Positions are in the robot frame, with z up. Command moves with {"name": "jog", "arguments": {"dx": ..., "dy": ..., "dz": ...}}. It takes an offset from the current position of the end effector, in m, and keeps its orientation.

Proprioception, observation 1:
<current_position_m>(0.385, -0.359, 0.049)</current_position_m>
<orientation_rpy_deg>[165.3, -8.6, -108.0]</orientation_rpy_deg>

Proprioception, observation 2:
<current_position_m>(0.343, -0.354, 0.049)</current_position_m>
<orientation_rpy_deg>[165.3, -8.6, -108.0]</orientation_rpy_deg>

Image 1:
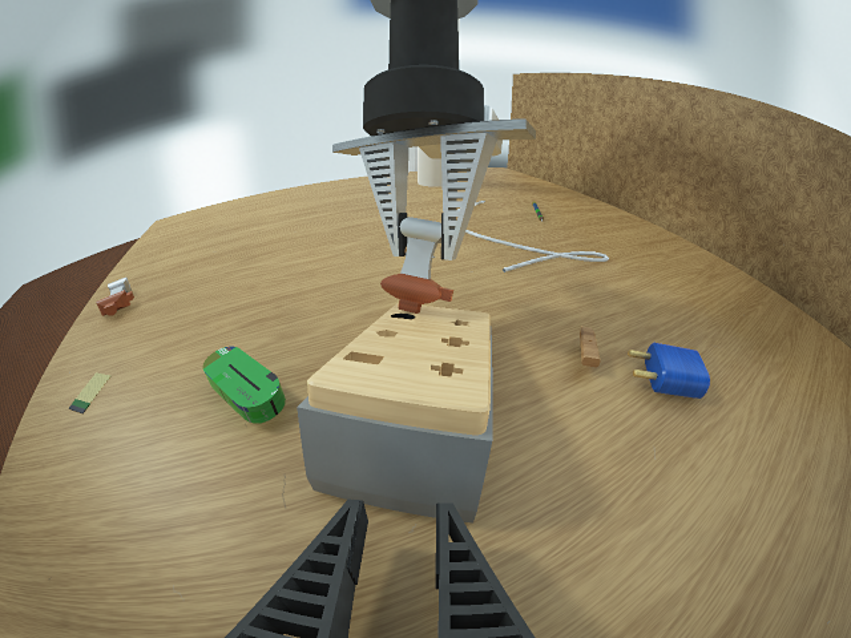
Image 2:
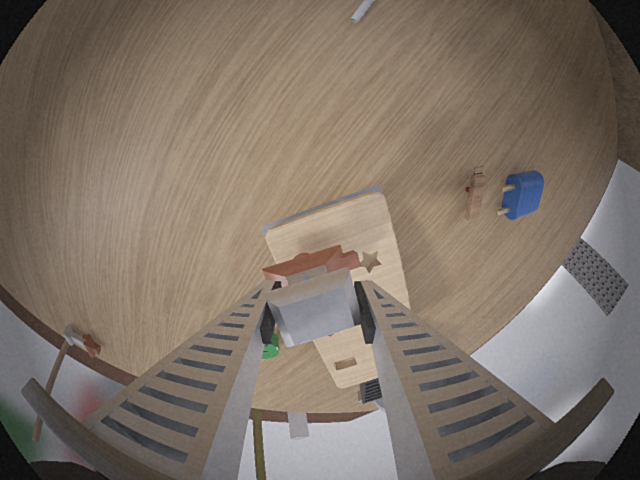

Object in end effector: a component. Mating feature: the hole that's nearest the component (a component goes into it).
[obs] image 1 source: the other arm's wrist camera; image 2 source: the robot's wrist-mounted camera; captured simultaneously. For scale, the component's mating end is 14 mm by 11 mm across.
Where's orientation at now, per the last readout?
[165.3, -8.6, -108.0]
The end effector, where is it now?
(0.343, -0.354, 0.049)
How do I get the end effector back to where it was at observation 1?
{"name": "jog", "arguments": {"dx": 0.042, "dy": -0.005, "dz": 0.000}}
